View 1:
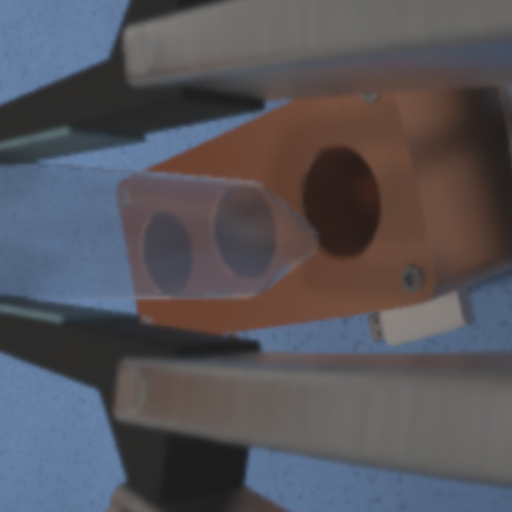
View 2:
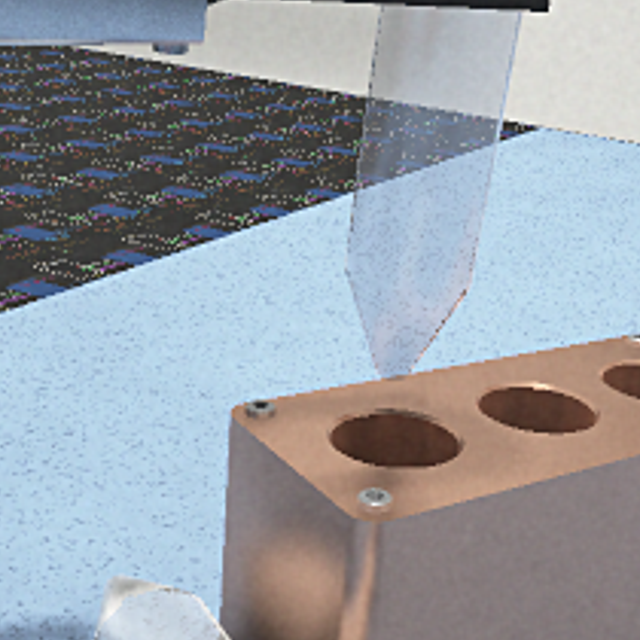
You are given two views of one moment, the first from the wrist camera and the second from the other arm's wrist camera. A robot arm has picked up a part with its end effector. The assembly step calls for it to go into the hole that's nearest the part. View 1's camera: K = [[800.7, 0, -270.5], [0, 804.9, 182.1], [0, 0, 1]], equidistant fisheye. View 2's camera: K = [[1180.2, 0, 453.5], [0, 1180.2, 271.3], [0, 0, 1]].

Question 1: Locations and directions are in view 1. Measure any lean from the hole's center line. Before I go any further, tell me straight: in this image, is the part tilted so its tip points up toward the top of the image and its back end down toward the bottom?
No
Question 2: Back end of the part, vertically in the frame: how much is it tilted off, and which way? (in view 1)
9°, up
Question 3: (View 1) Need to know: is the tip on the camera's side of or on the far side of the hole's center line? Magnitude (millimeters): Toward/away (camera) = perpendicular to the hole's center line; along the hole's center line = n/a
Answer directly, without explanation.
Far side, 2.3 mm
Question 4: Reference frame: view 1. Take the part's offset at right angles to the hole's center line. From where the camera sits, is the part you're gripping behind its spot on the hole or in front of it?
Behind
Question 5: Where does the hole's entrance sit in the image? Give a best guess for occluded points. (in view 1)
(338, 202)
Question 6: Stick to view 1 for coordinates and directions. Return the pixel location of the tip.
(309, 241)
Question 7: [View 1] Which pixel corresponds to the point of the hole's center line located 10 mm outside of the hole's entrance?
(311, 208)
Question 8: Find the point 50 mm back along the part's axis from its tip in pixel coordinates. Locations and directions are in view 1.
(137, 234)
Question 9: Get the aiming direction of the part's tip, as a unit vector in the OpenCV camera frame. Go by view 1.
[0.99, 0.06, 0.13]
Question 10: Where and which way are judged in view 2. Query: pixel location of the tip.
(391, 372)
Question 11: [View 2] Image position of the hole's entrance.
(395, 437)
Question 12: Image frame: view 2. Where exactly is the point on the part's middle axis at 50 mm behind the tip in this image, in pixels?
(433, 120)
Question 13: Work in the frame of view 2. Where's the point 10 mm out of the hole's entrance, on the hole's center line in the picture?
(400, 386)
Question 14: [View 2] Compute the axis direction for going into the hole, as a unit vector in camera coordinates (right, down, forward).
[-0.10, 0.95, 0.29]
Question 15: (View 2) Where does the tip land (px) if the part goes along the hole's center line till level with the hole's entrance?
(387, 420)
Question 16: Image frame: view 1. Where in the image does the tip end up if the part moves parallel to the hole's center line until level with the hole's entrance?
(336, 235)
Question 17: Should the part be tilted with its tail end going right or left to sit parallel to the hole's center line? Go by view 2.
Left
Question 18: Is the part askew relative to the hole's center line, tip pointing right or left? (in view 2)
Left
